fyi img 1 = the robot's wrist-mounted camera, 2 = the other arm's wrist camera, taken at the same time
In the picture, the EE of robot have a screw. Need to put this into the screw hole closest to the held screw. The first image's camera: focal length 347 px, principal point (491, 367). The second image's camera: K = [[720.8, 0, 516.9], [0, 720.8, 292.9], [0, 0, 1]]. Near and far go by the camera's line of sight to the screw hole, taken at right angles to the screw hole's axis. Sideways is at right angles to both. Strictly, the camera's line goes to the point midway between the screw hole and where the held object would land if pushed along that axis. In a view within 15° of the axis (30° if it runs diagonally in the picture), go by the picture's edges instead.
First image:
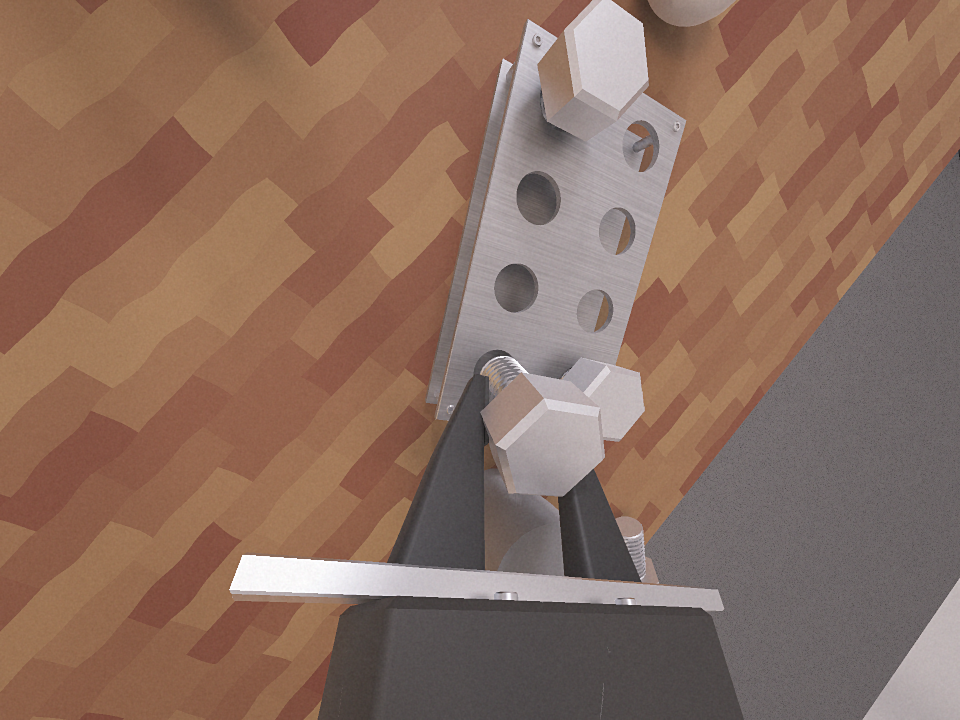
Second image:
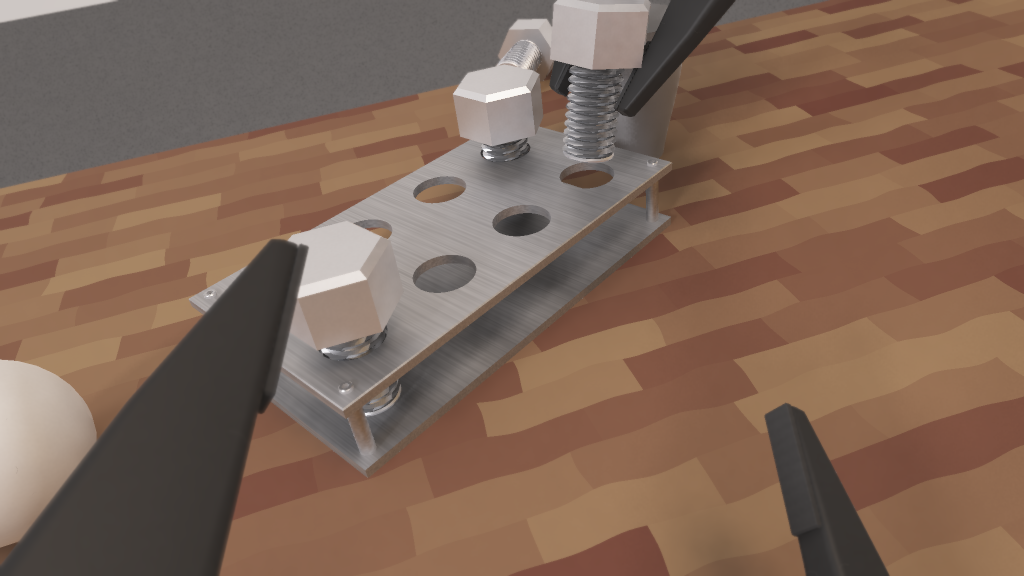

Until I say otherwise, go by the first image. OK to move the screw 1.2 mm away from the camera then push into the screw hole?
Not yet. Swing the screw's tail end 11° up in the image, pivoting on its tip. Then make that move, and push it straight in.
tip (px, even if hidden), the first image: (500, 376)
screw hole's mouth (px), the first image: (495, 372)
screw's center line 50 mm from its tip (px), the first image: (548, 444)
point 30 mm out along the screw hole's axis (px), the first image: (525, 390)
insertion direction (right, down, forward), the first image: [-0.35, -0.20, 0.92]
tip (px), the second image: (588, 154)
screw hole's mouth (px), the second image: (586, 174)
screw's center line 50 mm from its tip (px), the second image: (602, 14)
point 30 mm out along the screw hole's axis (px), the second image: (582, 100)
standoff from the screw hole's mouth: 8.9 mm
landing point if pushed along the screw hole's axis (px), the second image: (589, 175)
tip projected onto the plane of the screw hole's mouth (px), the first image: (493, 372)
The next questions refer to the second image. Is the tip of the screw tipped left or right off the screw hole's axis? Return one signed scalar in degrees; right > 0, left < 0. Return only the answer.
-9
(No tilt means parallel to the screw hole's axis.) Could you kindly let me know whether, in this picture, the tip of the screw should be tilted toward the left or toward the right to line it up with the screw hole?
The tip should be tilted toward the right.
